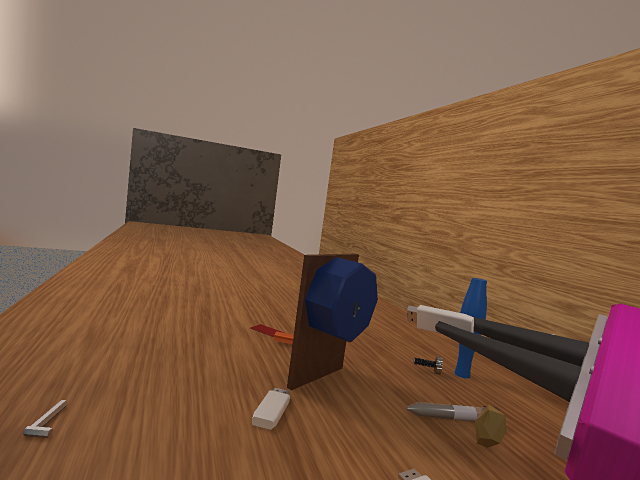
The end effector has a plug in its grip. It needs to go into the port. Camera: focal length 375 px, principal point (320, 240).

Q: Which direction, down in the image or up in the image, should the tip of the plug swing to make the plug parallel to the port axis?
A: Up
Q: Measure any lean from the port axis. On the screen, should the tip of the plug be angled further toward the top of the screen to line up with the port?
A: Yes
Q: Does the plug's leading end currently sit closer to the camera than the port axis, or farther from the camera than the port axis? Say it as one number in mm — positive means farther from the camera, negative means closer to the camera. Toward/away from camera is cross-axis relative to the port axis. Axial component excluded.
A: -3
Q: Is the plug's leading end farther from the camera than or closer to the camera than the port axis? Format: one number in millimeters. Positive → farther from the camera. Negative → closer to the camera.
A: -3
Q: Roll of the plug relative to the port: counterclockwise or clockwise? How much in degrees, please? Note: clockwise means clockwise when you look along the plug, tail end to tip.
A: Can't tell exactly from this view: somewhere between 3° counterclockwise and 31° counterclockwise. A closer look or another angle would help.
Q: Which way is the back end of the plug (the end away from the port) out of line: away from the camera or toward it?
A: Away from the camera
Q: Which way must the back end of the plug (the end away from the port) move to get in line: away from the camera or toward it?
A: Toward it
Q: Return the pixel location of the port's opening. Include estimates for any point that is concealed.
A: (355, 309)
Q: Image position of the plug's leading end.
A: (408, 314)
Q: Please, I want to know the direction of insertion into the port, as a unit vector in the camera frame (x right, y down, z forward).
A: [-0.76, -0.16, 0.63]
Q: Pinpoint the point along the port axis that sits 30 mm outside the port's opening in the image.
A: (383, 318)
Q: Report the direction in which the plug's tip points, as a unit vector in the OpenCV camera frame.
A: [-0.82, -0.10, 0.57]
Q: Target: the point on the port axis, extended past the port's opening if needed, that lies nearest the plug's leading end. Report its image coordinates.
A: (406, 326)
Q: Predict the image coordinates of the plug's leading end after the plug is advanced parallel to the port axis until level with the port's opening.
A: (356, 297)
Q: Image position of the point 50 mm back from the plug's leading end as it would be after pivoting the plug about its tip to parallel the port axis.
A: (469, 333)
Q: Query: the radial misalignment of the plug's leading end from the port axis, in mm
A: 11 mm
